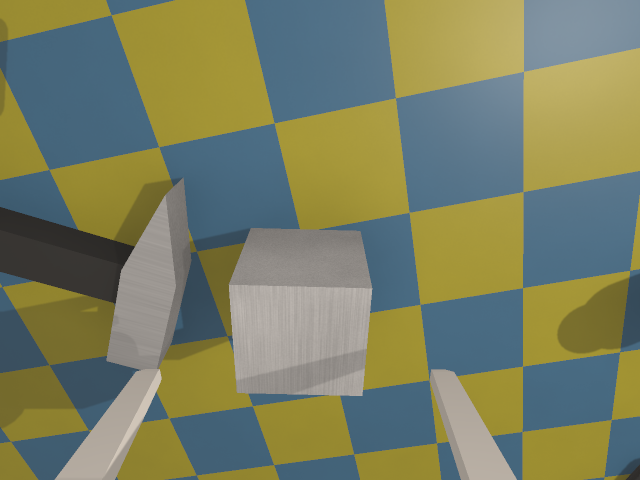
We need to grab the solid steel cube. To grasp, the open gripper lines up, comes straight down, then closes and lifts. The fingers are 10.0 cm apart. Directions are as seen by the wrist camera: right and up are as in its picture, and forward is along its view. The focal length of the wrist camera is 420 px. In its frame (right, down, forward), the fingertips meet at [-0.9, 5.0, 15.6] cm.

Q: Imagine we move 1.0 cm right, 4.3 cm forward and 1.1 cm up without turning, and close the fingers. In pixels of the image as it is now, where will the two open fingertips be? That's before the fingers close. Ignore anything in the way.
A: [217, 321] and [428, 322]

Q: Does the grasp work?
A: Yes.

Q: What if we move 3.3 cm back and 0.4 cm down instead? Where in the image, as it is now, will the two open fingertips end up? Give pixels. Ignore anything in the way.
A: [118, 424] and [460, 425]

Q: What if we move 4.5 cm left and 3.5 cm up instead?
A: [38, 279] and [307, 279]
